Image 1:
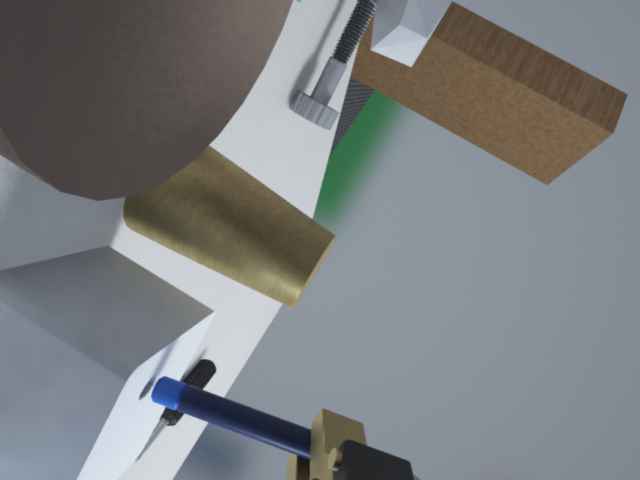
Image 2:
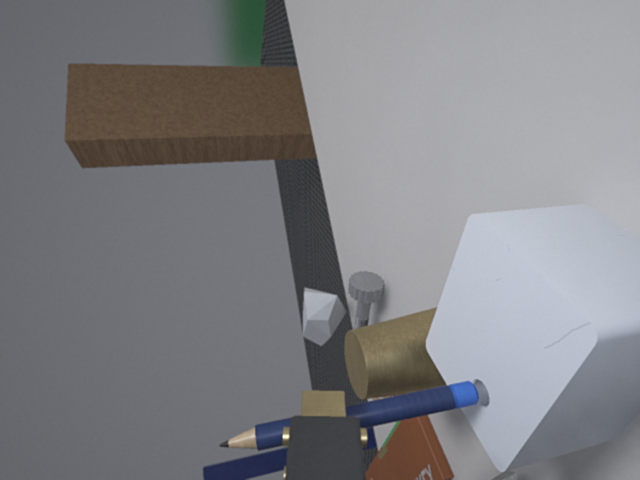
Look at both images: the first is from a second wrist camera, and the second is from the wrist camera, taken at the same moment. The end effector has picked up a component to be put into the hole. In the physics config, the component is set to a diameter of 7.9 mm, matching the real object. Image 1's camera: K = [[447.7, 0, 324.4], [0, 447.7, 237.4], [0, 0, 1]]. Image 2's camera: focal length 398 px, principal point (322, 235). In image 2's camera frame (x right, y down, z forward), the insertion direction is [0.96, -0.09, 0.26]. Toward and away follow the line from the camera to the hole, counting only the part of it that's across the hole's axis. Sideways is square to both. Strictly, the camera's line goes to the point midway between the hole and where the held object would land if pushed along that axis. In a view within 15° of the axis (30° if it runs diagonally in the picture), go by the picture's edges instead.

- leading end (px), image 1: (156, 387)
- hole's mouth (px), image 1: (149, 385)
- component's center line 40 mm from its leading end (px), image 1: (281, 433)
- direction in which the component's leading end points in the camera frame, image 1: [-0.94, -0.34, 0.00]
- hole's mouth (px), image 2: (480, 393)
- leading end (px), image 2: (474, 391)
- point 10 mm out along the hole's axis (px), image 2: (455, 399)
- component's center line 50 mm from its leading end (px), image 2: (333, 421)
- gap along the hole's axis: 1.8 mm
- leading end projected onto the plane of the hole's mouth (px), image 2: (478, 390)
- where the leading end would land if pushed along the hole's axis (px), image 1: (151, 384)
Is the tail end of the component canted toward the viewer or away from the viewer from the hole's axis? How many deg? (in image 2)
away, 11°
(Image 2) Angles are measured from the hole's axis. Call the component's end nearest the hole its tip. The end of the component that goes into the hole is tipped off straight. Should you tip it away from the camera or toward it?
away
